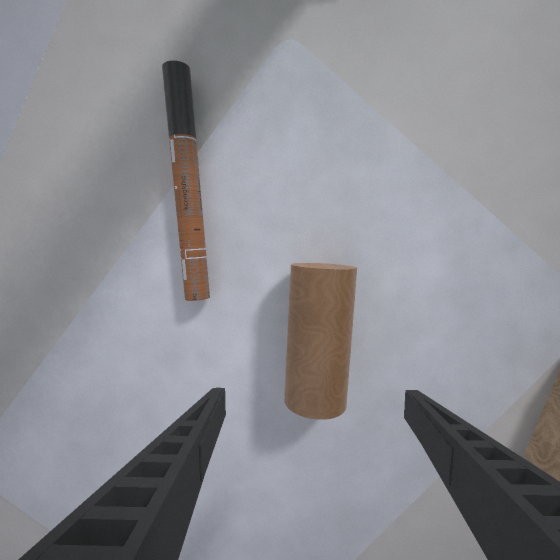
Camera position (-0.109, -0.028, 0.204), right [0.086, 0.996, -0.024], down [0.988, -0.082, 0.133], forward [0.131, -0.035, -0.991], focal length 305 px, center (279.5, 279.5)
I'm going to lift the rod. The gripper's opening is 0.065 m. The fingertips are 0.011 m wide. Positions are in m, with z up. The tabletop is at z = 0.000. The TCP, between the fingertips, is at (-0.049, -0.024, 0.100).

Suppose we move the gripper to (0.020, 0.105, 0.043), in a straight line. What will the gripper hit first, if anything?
Nothing
